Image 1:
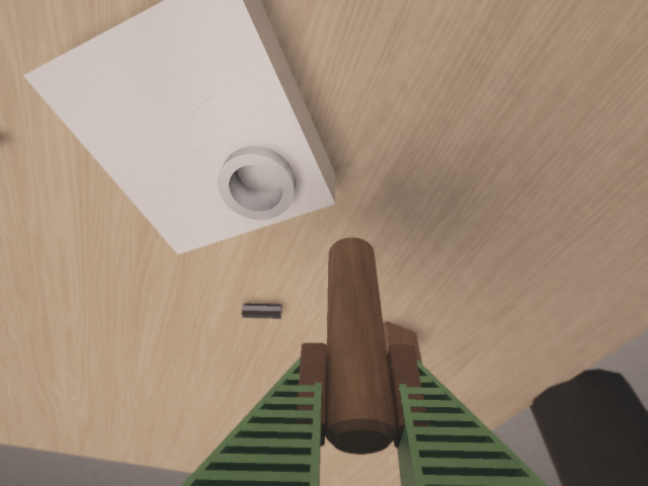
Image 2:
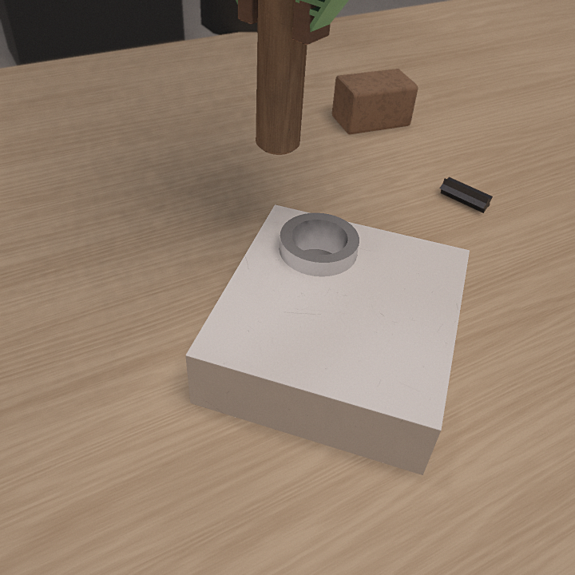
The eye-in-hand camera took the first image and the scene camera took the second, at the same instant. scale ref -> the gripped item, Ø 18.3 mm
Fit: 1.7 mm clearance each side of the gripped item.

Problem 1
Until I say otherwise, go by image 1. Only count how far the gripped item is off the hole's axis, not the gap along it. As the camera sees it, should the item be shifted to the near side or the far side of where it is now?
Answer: the near side

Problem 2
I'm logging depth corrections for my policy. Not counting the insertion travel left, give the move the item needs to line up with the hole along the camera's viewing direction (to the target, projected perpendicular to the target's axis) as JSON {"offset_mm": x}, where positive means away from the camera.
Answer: {"offset_mm": -14.4}

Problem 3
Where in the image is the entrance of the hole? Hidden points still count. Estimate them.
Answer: (256, 189)

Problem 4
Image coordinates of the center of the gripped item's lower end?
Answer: (351, 252)

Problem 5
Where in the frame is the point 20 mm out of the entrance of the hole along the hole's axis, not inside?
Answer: (246, 218)

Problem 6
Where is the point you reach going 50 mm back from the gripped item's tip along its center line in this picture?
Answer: (356, 362)

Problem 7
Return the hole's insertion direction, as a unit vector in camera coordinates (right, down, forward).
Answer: [0.02, -0.64, 0.77]

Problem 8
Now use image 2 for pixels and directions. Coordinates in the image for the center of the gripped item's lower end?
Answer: (277, 145)

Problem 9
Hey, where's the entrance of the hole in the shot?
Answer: (319, 236)

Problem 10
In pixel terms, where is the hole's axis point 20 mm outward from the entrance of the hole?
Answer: (324, 193)

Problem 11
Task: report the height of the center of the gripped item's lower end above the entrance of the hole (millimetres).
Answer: 15.6 mm

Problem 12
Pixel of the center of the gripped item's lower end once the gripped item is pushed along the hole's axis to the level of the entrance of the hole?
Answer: (276, 177)

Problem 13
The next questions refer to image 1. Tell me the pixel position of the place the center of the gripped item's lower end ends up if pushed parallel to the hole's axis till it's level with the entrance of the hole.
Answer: (349, 228)

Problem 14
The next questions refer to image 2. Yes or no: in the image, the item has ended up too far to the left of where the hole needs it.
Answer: Yes

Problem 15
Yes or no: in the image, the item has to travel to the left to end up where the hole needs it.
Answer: No
